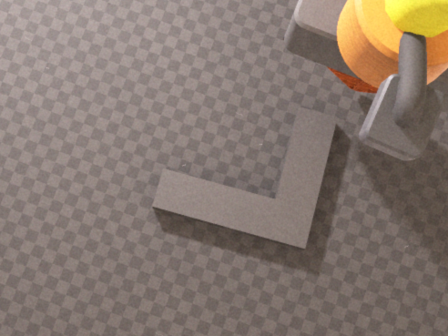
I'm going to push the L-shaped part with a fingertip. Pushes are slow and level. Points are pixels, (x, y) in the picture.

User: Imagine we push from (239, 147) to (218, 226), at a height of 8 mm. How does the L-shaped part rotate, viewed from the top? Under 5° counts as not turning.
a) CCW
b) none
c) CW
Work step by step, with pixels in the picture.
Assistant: In the picture, it goes mostly down.
The center of mass is at (261, 189).
The push's line passes left of the center of mass.
Pushing down, left of the center of mass, turns it counterclockwise.
Answer: a
